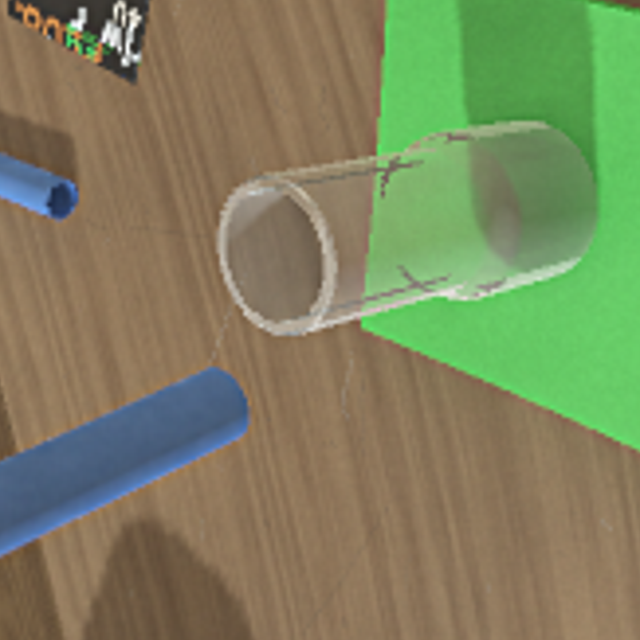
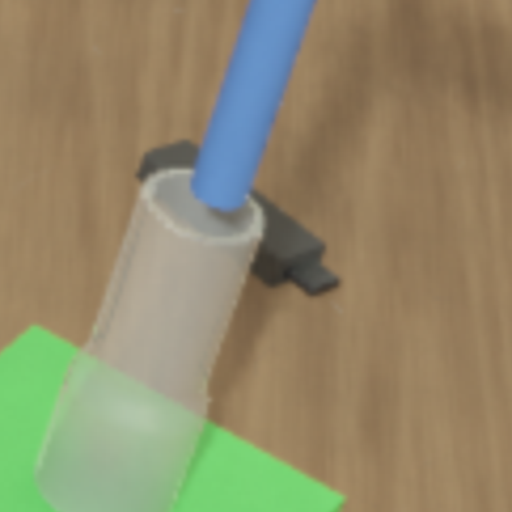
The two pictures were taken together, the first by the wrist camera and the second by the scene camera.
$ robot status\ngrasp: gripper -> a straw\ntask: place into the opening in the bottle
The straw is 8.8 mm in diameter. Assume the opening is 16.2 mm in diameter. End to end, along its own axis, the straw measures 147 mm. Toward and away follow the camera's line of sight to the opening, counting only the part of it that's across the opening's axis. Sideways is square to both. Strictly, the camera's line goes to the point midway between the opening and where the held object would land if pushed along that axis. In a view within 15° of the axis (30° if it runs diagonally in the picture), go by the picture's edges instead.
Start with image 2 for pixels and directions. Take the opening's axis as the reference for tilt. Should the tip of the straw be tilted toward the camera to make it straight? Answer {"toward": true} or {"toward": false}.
{"toward": true}

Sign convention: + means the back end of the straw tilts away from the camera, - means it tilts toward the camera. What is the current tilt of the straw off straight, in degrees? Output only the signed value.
-7

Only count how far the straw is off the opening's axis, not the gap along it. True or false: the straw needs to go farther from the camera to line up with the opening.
True
